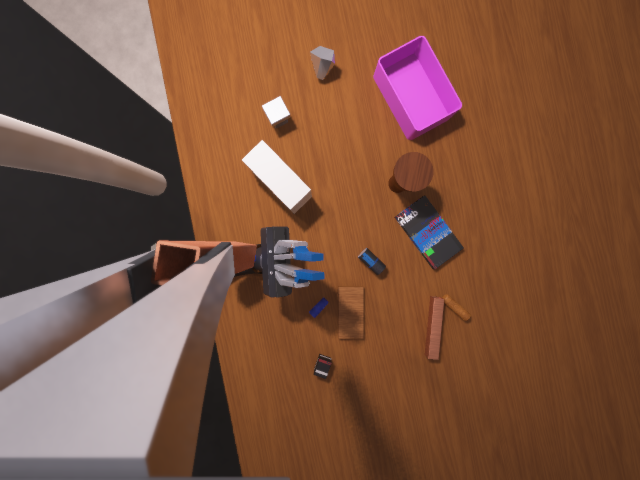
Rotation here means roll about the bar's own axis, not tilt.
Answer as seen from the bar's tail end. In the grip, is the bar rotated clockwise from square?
yes
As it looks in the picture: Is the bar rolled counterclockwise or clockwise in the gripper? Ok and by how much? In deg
9° clockwise
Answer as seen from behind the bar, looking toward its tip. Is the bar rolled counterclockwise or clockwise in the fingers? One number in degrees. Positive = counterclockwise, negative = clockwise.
-9
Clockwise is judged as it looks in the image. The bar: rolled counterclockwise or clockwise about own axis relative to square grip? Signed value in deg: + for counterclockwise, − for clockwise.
-9
